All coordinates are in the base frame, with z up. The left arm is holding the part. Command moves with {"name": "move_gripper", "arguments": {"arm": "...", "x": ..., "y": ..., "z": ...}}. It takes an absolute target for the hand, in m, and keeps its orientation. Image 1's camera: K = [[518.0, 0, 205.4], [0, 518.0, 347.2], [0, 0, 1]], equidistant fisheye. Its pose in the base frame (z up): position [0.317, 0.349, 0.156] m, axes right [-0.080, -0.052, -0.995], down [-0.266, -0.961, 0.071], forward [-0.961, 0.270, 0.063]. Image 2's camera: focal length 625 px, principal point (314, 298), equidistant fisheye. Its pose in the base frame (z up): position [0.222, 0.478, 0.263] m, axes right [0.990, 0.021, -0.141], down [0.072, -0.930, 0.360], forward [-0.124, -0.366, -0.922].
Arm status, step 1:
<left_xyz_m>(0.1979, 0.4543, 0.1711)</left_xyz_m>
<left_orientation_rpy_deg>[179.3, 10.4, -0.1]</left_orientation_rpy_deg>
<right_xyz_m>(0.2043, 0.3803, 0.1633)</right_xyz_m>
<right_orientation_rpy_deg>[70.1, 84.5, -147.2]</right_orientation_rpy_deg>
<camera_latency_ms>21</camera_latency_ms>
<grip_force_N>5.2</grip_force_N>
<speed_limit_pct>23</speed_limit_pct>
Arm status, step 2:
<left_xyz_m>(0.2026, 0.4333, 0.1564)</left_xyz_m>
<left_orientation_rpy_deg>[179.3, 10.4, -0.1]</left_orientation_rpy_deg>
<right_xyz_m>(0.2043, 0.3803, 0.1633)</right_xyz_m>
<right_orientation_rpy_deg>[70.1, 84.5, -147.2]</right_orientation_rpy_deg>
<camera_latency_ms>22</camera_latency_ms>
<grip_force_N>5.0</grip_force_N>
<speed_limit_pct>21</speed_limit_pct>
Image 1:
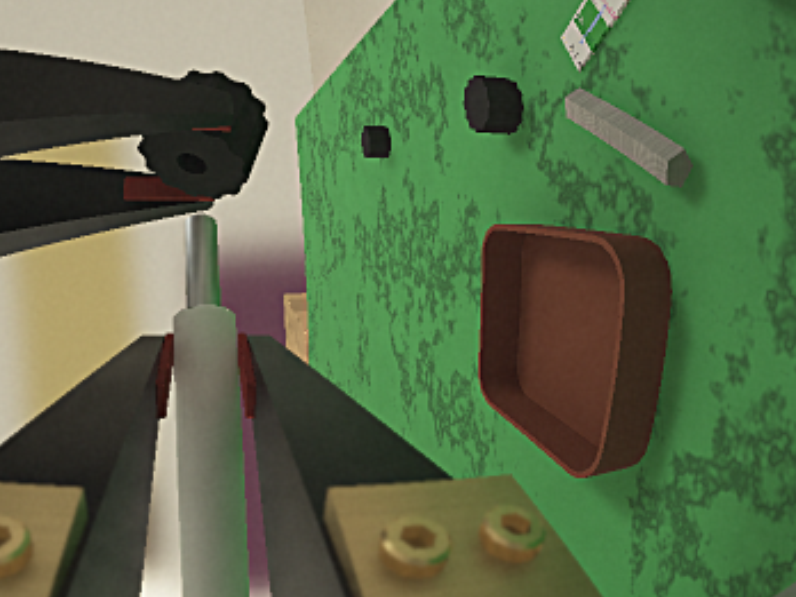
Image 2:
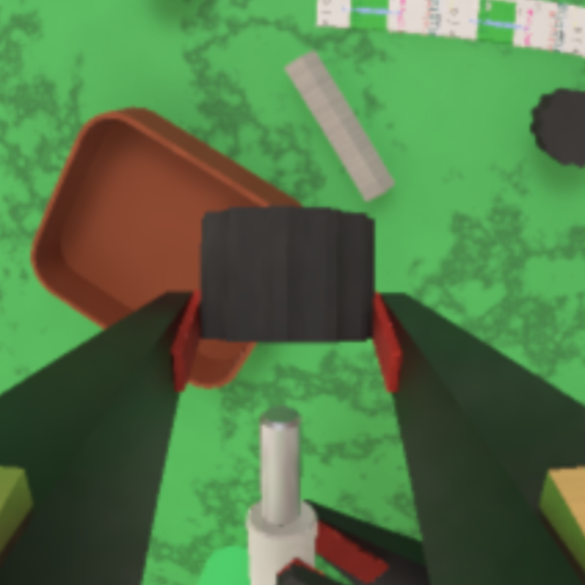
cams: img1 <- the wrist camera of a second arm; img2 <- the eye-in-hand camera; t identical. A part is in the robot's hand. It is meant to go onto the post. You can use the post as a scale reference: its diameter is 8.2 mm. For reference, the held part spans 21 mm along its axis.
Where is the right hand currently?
(0.2043, 0.3803, 0.1633)
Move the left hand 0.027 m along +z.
{"name": "move_gripper", "arguments": {"arm": "left", "x": 0.2026, "y": 0.4333, "z": 0.1834}}
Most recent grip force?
5.0 N
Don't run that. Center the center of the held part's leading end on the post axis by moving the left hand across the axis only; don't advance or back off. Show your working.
Now at (0.2026, 0.4333, 0.1564)
Move by (-0.0013, 0.0000, -0.0015)
x: 0.2026 - 0.0013 = 0.2013
y: 0.4333 + 0.0000 = 0.4333
z: 0.1564 - 0.0015 = 0.1549
So: {"name": "move_gripper", "arguments": {"arm": "left", "x": 0.2013, "y": 0.4333, "z": 0.1549}}
